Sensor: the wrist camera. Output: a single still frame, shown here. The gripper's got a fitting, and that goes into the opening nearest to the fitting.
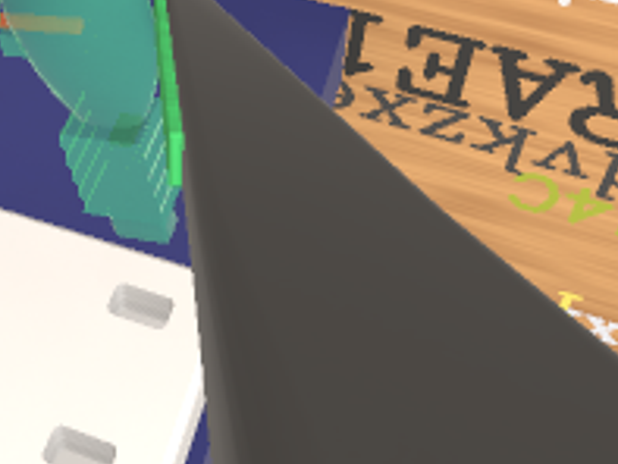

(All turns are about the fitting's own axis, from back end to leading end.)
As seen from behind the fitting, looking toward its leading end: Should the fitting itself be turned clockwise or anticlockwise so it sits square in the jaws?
Anticlockwise
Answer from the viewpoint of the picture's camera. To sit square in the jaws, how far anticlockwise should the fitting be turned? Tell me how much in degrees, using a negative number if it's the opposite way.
21
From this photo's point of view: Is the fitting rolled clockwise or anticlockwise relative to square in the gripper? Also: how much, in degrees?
21 degrees clockwise
